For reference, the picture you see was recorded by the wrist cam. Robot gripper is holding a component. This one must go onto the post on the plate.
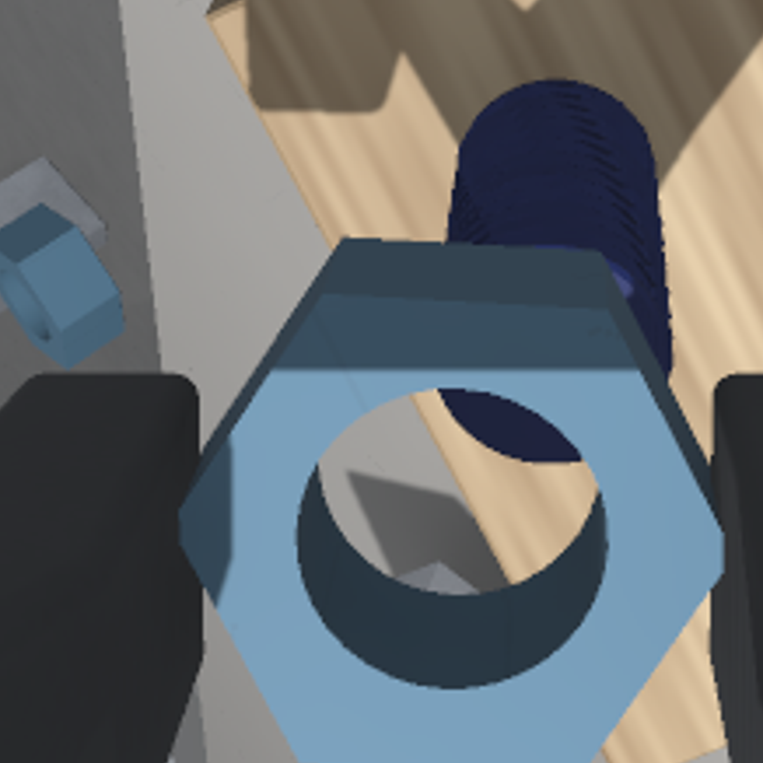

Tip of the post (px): [550, 359]
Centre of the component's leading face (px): [459, 459]
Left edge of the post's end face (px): [437, 351]
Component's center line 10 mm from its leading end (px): [454, 517]
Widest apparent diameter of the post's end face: 226 px
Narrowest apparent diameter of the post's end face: 206 px
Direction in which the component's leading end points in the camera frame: [0.00, -0.13, 0.99]
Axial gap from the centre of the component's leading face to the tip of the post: 15.4 mm
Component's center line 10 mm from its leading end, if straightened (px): [450, 543]
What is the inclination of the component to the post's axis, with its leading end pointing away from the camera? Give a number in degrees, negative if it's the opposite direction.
9
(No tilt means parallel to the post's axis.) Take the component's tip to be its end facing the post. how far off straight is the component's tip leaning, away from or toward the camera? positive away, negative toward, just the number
+9°
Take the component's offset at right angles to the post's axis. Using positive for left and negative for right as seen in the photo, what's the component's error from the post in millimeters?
+5.1 mm
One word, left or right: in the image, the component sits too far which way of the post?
left
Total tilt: 9°
